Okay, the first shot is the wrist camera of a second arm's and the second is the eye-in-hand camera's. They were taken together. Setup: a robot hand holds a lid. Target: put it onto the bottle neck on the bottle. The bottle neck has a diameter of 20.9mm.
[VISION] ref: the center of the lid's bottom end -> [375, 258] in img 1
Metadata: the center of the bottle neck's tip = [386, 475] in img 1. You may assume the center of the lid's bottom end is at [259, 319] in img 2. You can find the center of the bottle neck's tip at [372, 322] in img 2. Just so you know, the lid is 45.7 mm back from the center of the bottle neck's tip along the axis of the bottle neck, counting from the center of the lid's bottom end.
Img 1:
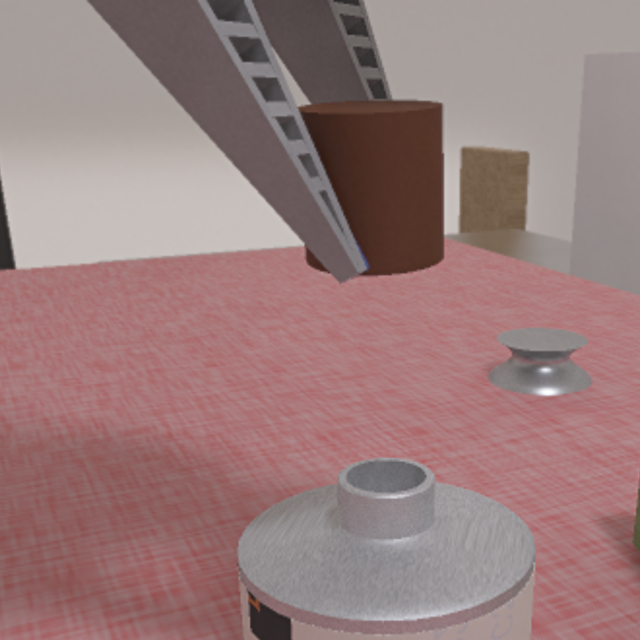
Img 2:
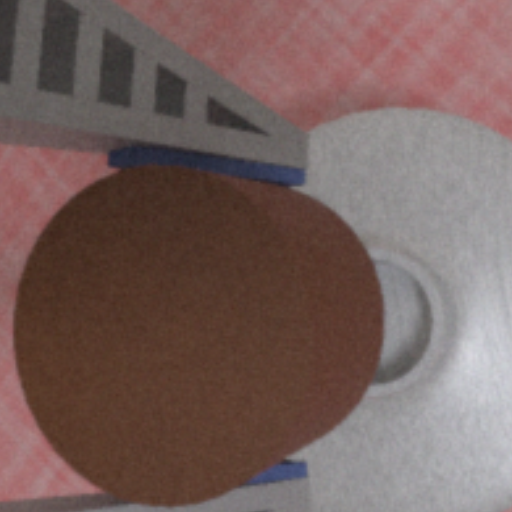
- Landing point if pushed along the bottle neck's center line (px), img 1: [378, 475]
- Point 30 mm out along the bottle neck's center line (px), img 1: [384, 338]
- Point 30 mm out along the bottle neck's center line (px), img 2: [314, 318]
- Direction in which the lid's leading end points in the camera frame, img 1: [0.03, 0.90, 0.44]
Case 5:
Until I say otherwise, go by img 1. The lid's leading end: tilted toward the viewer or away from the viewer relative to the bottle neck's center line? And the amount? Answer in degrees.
3.5° away
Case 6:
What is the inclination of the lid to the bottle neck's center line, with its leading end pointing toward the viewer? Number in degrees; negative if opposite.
-3.5
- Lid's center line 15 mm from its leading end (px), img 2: [208, 328]
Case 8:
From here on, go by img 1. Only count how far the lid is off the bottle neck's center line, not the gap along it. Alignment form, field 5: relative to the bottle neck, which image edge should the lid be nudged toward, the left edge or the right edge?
Right edge
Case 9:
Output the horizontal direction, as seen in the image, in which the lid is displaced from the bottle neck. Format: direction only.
left
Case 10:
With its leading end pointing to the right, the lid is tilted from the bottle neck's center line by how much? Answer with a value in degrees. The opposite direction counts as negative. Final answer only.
+1.5
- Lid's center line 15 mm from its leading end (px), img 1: [371, 178]
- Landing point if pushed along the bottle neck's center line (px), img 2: [360, 324]
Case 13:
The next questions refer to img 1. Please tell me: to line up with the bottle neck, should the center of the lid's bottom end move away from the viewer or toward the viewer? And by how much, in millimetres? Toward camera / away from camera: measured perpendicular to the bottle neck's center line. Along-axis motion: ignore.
0.4 mm toward
